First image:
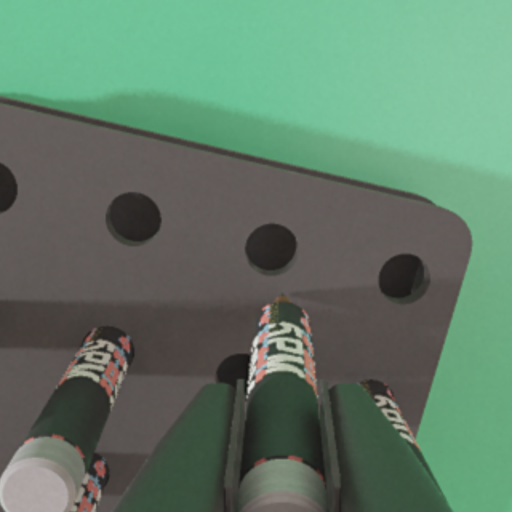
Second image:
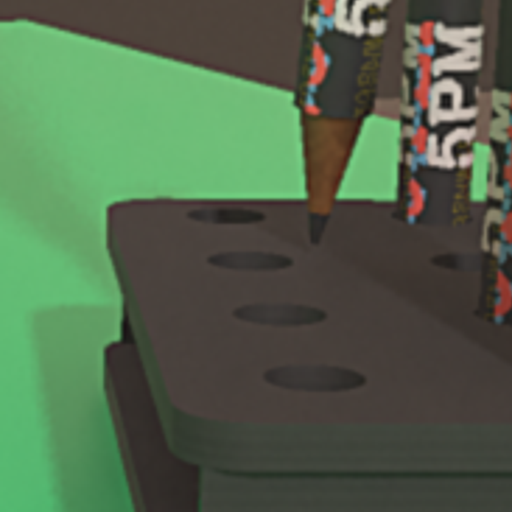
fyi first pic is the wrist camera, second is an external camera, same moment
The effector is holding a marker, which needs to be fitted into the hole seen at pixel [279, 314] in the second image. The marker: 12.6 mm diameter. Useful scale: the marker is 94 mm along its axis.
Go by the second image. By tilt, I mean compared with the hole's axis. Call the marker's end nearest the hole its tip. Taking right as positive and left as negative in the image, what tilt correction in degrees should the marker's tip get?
5°
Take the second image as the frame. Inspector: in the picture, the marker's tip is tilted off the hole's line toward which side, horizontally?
Left
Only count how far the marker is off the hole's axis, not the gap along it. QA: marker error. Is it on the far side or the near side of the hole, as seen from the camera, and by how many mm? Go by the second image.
Far side, 41.6 mm
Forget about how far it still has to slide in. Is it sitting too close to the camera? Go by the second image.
No
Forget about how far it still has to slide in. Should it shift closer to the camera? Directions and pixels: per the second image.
Yes
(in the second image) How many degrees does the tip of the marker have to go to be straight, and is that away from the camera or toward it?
2°, toward the camera
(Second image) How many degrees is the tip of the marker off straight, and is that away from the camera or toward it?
2°, away from the camera
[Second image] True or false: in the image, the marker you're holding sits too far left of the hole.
False
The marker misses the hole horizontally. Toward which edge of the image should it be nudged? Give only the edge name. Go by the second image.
left
